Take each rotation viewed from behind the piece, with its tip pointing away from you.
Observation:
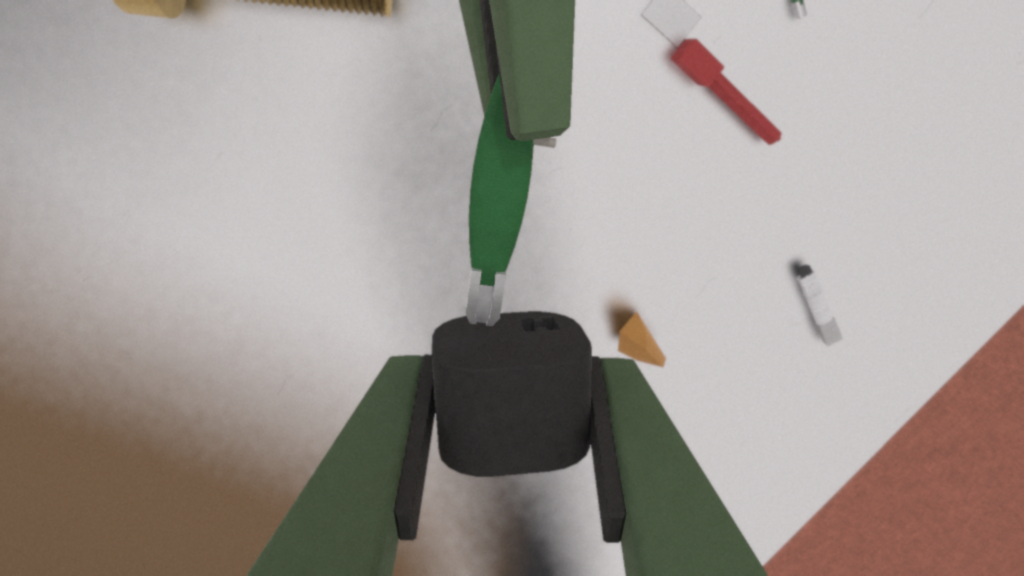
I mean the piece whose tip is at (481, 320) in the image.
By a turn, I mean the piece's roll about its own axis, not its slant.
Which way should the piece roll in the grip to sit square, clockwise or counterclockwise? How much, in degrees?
Counterclockwise, 11 degrees
